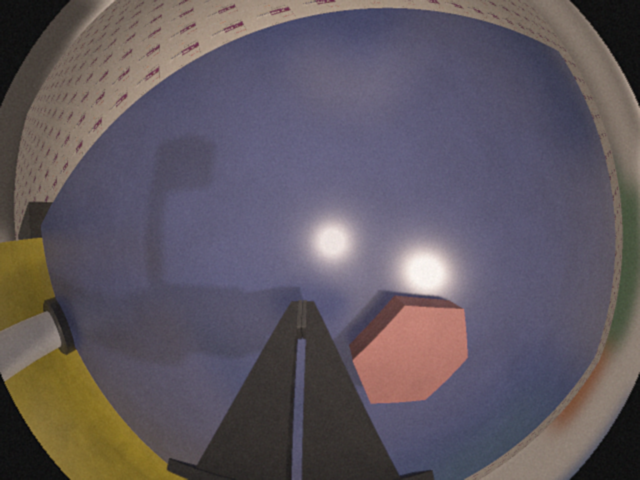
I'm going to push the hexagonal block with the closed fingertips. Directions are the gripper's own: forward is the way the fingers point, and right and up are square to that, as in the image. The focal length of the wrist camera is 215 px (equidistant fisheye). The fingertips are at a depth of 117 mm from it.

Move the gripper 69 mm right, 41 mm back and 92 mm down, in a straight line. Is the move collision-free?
No.
